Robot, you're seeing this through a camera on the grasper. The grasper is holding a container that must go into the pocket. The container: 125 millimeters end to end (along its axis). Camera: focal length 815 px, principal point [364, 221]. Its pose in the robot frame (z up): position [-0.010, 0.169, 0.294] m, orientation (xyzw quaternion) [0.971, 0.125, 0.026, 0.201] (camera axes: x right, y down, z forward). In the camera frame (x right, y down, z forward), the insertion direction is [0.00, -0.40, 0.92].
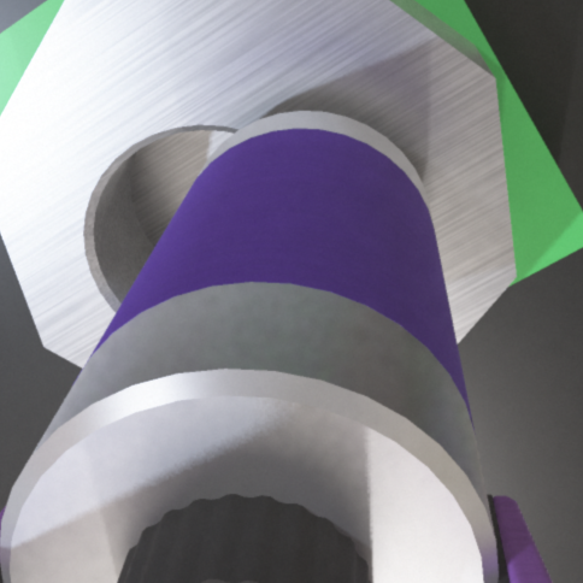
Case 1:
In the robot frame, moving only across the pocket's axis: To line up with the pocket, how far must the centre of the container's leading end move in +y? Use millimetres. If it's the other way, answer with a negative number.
-17.2
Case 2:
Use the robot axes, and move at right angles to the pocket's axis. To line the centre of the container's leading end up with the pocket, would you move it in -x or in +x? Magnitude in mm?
-x, 22.6 mm
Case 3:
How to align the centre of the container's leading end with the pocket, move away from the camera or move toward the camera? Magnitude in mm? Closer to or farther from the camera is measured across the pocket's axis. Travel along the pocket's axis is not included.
Away, 18.2 mm
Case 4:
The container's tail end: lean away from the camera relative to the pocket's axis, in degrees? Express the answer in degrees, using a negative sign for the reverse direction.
-1
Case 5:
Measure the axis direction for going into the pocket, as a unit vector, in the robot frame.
[0.00, 0.00, -1.00]
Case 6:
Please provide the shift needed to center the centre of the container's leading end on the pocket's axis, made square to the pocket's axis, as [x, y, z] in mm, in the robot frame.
[-22.6, -17.2, 0.0]
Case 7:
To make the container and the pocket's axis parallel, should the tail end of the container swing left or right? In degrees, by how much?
Right, 1°
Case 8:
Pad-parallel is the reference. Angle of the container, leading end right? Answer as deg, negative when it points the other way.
0
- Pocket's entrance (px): [213, 249]
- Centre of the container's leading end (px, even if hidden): [310, 226]
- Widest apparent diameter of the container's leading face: 225 px
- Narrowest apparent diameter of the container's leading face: 206 px
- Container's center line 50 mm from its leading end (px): [293, 327]
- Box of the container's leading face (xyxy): [198, 117, 421, 324]
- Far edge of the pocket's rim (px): [188, 349]
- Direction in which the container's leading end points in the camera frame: [0.00, -0.38, 0.93]
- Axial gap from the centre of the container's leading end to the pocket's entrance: 9.8 mm
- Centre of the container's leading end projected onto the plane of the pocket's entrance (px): [312, 211]
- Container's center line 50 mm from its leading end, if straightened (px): [294, 332]
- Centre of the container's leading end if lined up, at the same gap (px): [207, 266]
